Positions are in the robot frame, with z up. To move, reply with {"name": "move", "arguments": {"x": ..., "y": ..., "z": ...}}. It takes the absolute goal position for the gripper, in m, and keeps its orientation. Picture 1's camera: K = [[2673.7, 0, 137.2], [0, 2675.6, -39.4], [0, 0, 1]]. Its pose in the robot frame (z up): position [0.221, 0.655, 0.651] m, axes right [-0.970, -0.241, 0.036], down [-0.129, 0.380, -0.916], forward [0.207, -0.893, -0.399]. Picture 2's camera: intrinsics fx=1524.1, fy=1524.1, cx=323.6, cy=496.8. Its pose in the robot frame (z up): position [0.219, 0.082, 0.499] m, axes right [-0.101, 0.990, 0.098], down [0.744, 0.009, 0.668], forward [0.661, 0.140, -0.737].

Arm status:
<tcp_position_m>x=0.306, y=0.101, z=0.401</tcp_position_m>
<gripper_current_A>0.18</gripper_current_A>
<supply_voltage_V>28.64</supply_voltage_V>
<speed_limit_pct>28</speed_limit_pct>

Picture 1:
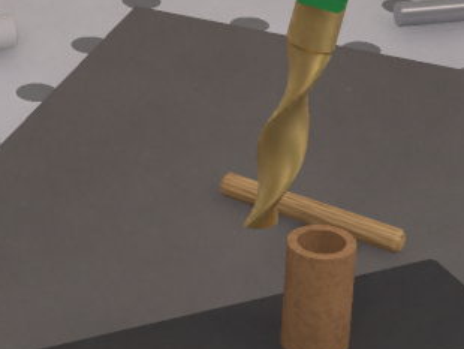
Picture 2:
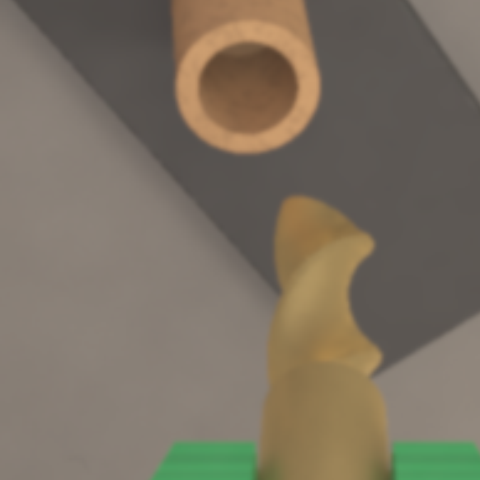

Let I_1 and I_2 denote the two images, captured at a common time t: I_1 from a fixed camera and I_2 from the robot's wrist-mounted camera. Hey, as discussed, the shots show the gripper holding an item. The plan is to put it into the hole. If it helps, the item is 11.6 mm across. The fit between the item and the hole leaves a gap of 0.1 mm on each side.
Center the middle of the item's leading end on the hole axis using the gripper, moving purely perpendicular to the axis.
{"name": "move", "arguments": {"x": 0.293, "y": 0.092, "z": 0.401}}
